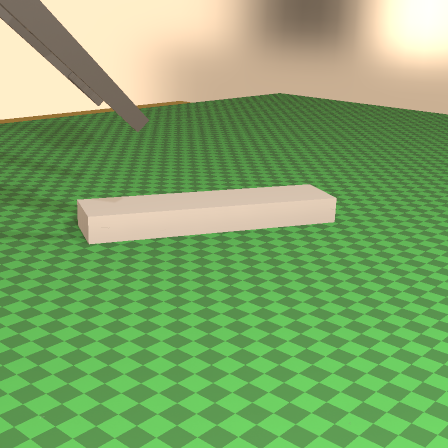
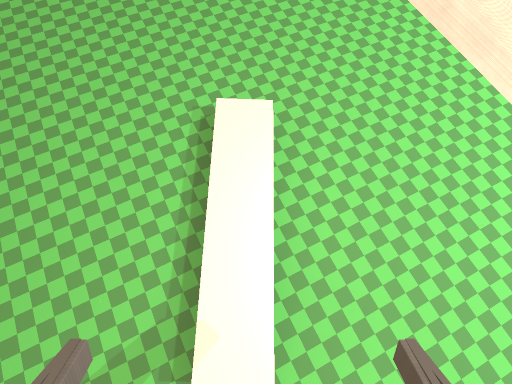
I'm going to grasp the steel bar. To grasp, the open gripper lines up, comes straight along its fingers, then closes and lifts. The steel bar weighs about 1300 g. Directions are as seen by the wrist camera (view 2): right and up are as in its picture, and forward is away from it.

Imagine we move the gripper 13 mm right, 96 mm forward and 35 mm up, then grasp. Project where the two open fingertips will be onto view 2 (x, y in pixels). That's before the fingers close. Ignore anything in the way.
(190, 220) and (346, 222)

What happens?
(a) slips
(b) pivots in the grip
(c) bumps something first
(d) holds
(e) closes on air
d

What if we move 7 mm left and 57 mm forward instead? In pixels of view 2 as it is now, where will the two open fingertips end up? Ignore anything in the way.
(138, 292) and (333, 292)

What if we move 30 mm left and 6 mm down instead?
(3, 365) and (310, 364)

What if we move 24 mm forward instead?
(123, 318) and (368, 318)
